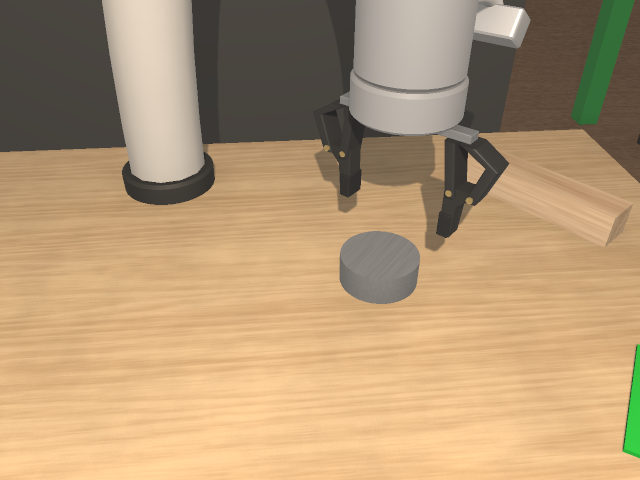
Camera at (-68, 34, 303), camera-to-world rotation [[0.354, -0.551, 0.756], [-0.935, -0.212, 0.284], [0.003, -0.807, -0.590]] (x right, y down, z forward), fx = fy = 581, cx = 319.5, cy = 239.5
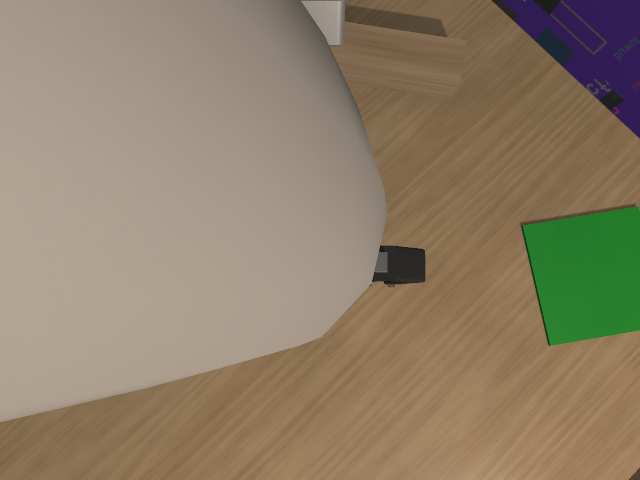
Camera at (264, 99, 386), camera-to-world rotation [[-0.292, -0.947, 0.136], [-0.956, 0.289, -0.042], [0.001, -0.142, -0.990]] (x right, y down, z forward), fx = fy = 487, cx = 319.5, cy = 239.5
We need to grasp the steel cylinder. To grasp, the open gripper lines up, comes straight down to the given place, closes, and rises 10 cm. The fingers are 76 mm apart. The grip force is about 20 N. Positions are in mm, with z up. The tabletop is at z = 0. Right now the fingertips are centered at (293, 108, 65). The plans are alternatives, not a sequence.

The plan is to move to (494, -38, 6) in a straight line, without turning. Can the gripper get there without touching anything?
No.

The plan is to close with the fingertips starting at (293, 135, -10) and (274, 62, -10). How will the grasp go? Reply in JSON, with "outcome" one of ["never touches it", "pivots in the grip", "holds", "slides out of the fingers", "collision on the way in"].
{"outcome": "collision on the way in"}

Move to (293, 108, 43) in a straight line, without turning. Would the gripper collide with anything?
No
